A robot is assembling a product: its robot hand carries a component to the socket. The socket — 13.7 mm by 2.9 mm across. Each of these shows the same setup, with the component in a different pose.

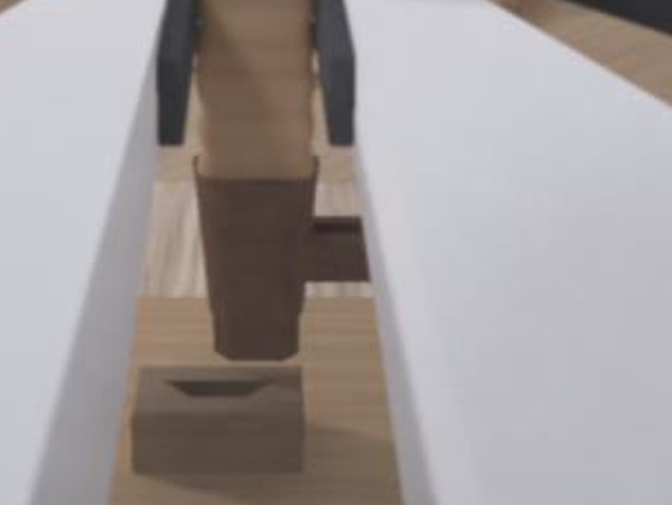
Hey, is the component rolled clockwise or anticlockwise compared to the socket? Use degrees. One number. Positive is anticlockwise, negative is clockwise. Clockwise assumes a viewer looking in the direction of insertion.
-2
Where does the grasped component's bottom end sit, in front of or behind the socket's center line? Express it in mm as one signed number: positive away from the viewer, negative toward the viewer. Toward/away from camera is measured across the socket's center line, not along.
3
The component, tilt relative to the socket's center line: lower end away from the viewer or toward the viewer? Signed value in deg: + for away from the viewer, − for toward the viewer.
0
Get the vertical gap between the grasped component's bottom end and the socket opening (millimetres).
2 mm

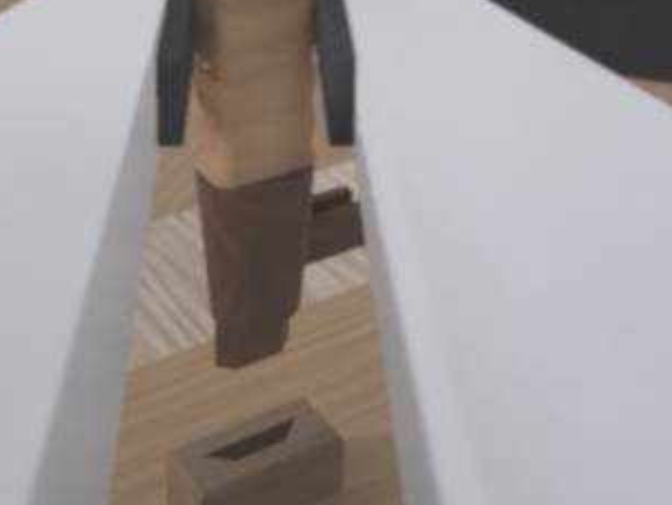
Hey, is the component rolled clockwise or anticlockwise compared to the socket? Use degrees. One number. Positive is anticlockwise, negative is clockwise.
0
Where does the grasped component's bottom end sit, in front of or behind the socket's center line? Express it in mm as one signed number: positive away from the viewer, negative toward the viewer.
0
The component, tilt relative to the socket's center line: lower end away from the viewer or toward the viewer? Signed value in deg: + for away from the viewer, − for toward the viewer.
0
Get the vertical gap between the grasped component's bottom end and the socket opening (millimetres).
12 mm

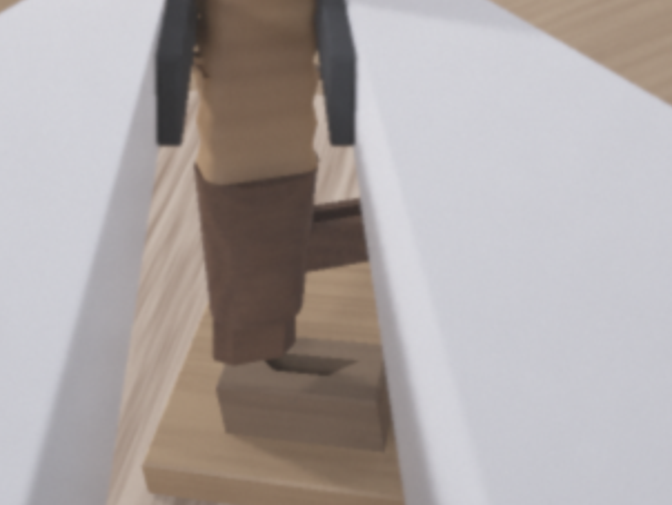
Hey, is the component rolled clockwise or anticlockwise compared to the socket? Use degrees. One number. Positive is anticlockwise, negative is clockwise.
33
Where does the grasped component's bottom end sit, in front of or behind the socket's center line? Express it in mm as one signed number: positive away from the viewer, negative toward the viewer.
0
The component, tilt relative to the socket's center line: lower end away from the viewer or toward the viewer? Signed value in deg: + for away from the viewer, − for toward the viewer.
-9
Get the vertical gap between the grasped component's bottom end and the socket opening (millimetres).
3 mm

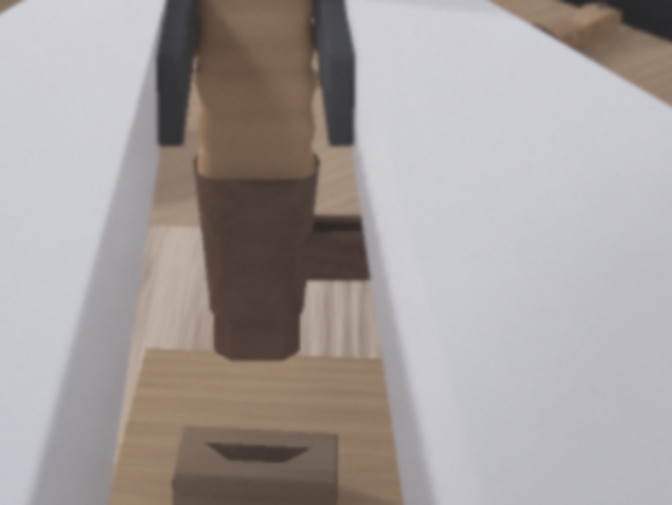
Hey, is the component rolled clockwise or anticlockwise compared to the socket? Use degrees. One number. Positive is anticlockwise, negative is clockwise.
4
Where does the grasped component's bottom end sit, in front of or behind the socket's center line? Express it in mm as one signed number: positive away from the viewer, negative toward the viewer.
0
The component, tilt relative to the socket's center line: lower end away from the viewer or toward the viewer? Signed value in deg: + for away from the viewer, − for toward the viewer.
0
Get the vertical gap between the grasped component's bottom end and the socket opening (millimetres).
14 mm

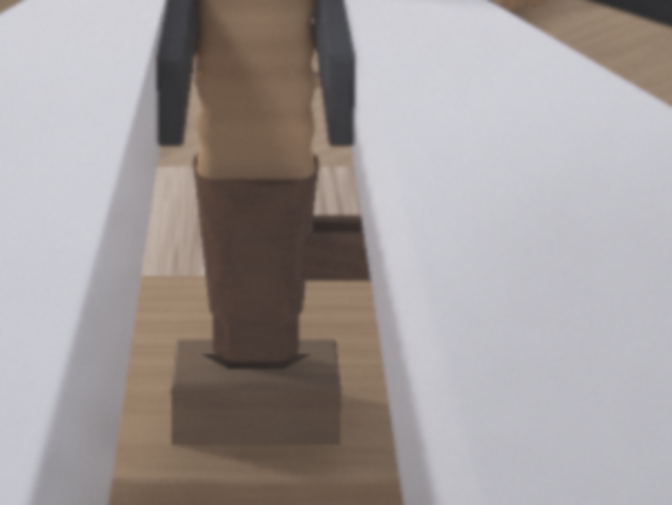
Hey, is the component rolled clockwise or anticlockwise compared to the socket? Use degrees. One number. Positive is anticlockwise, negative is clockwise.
0
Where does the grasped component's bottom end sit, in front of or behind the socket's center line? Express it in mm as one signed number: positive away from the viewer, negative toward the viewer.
0
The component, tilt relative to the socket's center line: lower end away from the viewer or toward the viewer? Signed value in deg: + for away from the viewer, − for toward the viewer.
0
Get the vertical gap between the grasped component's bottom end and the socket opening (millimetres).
1 mm

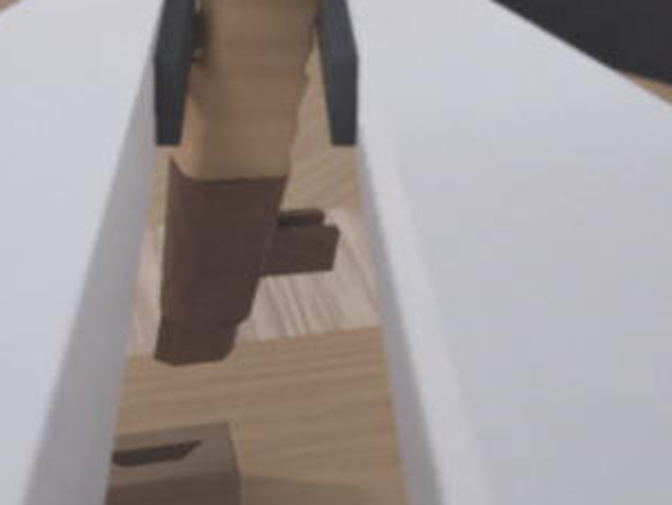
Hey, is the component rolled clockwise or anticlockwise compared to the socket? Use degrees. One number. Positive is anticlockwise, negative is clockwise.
13
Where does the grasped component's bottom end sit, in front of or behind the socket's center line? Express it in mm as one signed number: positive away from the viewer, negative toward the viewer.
1
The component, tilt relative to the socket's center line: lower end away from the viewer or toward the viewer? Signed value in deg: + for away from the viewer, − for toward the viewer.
-1
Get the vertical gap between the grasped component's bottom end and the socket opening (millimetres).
12 mm

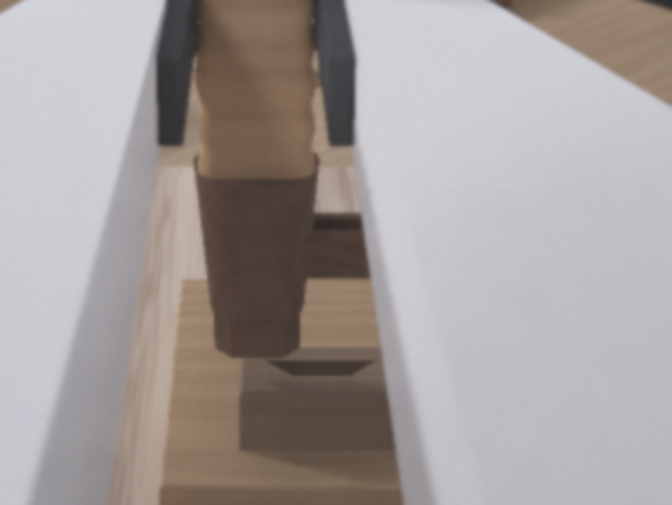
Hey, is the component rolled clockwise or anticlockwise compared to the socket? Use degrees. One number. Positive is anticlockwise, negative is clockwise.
0
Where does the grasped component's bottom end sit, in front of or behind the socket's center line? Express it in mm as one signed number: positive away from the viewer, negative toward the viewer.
-1
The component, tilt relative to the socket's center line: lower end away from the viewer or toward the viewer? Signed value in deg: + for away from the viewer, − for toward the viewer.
0
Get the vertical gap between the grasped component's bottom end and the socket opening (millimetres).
3 mm

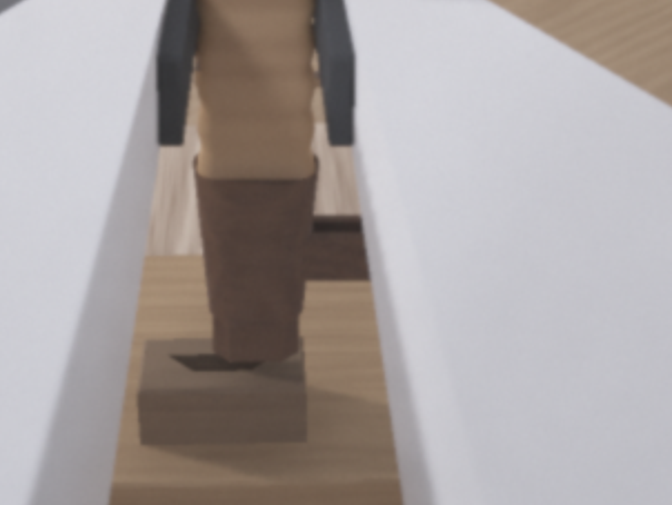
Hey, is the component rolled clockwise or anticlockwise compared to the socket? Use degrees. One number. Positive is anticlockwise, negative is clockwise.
0
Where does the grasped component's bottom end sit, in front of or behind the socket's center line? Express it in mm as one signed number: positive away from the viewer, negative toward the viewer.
0
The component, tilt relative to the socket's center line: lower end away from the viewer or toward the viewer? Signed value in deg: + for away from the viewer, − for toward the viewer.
-6
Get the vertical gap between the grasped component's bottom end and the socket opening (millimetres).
1 mm
